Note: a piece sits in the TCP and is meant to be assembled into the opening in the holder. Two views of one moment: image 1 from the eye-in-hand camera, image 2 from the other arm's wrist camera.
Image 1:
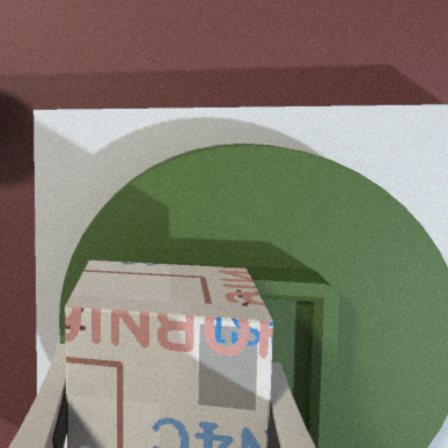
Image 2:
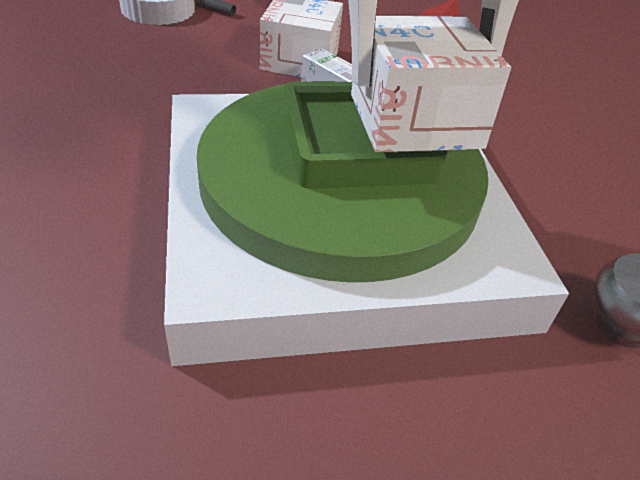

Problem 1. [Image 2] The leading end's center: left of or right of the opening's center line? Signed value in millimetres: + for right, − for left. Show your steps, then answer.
Leading end at [414, 121], opening at [361, 116]
Gap along the axis ≈ 5.8 mm
Pushed straight in, it lands at [411, 133]
Its miss has a component of 52.7 px right
Scale that way ≈ 2.46 px/mm
Offset = 52.7 / 2.46 = 21.4 mm
Answer: +21.4
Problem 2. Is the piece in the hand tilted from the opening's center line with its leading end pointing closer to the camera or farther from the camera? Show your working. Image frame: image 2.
Leading end at [414, 121]
30 mm back along its center line: [430, 48]
If it were straight, that would be at [430, 49]
The difference has a component of 1.1 px farther from the camera
At about 1.21 px/mm, that's 1.1 / 1.21 = 0.9 mm
Its tail end leans asin(0.9 / 30) = 2° that way, so its leading end points closer to the camera
Answer: closer
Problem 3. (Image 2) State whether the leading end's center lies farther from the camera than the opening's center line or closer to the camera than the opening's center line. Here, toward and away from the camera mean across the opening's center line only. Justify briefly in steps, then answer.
Image 2: leading end at [414, 121], opening at [361, 116]
Image 1: leading end at [164, 336], opening at [227, 376]
Let g be the gap along the axis, d the offset away from image 2's camera, and s the offset to the right in image 2
s ≈ 21.4 mm
In image 2 it looks 1.2 mm out along the axis: 0.85 g + 0.52 d - 0.03 s = 1.2
In image 1 it looks -14.4 mm across the axis (right is positive): -0.56 d - 0.83 s = -14.4
Solving: g = 5.8 mm, d = -6.0 mm
Answer: closer
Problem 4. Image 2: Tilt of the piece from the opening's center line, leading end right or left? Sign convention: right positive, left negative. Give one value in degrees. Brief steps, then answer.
Leading end at [414, 121]
30 mm back along its center line: [430, 48]
If it were straight, that would be at [430, 49]
The difference has a component of 0.9 px left
At about 2.8 px/mm, that's 0.9 / 2.8 = 0.3 mm
Its tail end leans asin(0.3 / 30) = 1° that way, so its leading end points right
Answer: +1
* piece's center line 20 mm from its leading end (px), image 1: [164, 375]
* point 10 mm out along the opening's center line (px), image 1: [231, 395]
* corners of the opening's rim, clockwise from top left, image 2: [298, 88], [400, 87], [431, 147], [314, 151]
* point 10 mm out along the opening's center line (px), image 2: [364, 95]
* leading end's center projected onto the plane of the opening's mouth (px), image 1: [164, 328]
